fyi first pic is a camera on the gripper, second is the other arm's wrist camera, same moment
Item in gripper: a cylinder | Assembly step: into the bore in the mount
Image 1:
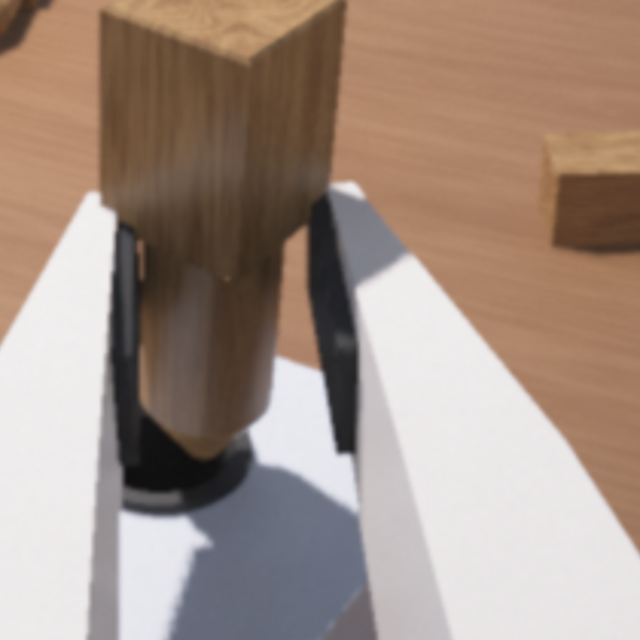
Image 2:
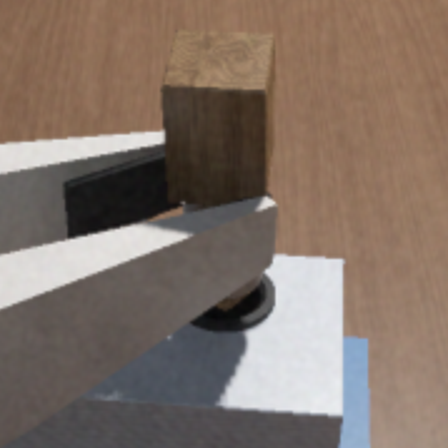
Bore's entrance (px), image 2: (224, 291)
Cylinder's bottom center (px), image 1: (203, 447)
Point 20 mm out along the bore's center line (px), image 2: (225, 219)
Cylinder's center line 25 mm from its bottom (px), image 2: (223, 217)
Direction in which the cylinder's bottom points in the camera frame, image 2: [0.02, 0.71, 0.71]
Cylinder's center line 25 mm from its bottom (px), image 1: (211, 293)
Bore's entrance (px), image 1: (163, 445)
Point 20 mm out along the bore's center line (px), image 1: (156, 319)
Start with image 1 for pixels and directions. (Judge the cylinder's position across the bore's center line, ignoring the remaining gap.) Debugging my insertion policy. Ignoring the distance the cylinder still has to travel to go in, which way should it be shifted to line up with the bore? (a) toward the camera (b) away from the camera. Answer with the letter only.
b
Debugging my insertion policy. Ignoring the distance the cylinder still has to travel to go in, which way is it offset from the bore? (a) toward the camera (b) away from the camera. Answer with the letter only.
a
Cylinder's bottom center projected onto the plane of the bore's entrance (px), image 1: (203, 458)
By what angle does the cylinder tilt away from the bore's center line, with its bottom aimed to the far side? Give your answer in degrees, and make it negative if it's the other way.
4.2
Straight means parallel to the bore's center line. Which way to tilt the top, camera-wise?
Away from the camera.
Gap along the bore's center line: 1.8 mm
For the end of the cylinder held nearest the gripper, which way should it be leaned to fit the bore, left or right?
left
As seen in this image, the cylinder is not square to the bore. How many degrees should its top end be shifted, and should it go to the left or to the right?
3.4 degrees, to the left
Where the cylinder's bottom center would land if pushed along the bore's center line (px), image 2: (225, 309)
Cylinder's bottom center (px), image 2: (225, 302)
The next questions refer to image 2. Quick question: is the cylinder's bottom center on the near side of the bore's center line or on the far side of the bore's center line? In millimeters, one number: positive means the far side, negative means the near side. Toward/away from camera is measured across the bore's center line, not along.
-5.8
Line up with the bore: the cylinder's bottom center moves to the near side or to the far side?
Far side
